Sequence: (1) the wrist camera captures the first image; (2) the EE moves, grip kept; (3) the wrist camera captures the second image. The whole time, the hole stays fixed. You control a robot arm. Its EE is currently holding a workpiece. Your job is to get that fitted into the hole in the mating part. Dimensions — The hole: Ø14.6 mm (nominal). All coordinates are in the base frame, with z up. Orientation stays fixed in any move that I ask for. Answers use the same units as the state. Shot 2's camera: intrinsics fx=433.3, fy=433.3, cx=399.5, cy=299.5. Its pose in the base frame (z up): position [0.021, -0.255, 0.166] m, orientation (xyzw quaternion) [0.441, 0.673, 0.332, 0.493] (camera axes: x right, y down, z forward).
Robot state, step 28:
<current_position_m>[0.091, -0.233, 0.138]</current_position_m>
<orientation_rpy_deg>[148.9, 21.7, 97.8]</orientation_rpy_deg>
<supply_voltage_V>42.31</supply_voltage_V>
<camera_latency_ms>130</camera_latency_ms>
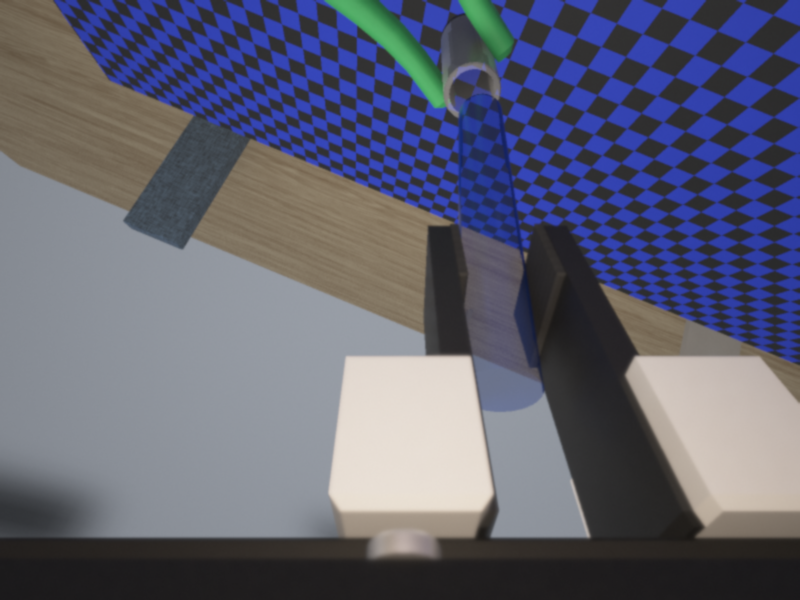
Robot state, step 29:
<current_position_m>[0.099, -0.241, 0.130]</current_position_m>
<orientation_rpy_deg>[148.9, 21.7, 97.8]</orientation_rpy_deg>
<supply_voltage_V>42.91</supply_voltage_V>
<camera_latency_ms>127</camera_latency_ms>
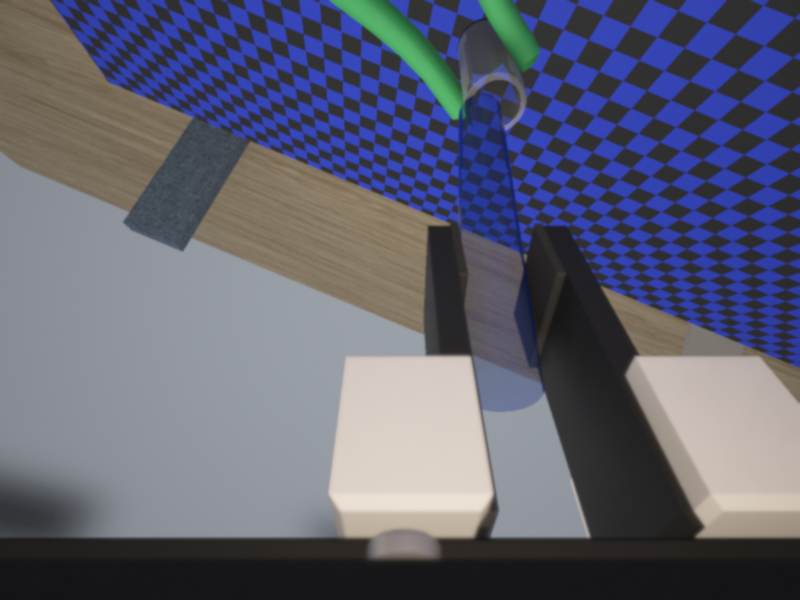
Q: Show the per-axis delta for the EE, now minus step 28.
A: [0.008, -0.008, -0.008]

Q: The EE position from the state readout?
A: [0.099, -0.241, 0.130]

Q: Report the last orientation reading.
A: [148.9, 21.7, 97.8]
